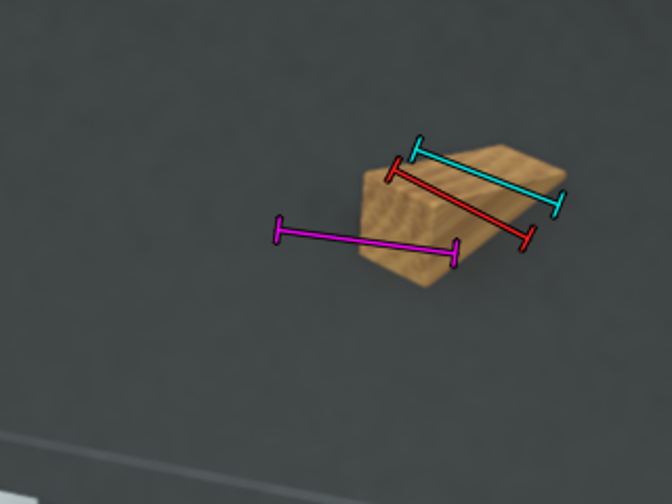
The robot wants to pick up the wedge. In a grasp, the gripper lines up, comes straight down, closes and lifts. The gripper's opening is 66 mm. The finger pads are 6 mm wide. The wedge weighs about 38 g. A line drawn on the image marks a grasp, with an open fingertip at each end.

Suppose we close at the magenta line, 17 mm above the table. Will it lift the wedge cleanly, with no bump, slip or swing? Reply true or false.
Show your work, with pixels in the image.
Open fingertips: [277, 230] and [455, 253]
Way in: clear.
The fingers overlap it by 20 mm from their tips.
They only catch its edge, so the first finger pushes it aside.
Answer: false
